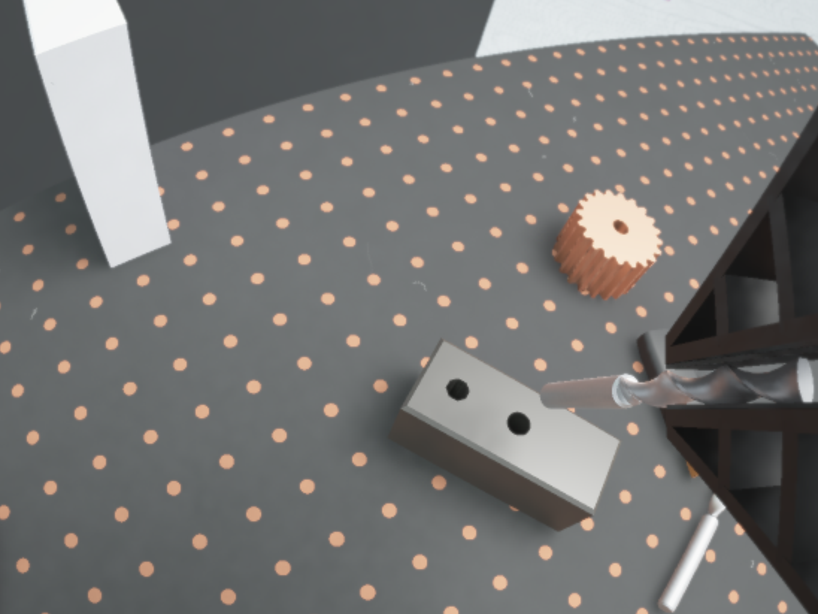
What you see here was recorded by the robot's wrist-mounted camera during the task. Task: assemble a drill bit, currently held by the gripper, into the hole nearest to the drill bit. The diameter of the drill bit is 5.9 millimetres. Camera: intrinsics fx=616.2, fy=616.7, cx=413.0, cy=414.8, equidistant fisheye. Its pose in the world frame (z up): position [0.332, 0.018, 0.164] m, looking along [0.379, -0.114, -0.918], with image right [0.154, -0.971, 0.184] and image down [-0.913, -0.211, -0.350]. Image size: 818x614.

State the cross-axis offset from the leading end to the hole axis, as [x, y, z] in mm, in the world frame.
[1.0, 0.2, 0.0]

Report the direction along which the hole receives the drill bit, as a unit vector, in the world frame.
[0.00, 0.00, -1.00]

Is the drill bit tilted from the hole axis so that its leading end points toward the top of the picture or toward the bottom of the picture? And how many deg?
up, 21 degrees

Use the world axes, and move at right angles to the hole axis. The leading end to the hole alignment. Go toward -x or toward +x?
+x

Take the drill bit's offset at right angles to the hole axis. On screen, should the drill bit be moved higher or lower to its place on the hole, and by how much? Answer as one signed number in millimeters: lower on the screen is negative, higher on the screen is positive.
+1.0 mm

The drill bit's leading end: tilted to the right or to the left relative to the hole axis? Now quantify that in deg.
0 degrees

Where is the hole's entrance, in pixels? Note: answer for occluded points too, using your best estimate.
x=518, y=423

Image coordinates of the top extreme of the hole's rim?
x=518, y=411

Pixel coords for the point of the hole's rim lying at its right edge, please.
x=530, y=424

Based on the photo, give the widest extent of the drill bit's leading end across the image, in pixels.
21 px

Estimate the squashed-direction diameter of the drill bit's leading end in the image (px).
19 px

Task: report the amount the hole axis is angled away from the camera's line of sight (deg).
29 degrees

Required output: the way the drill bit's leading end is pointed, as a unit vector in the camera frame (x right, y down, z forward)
[-0.18, 0.00, 0.98]

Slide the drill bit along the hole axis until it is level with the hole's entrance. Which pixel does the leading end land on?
x=519, y=427

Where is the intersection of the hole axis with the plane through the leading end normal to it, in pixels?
x=550, y=391

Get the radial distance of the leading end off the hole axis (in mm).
1.0 mm
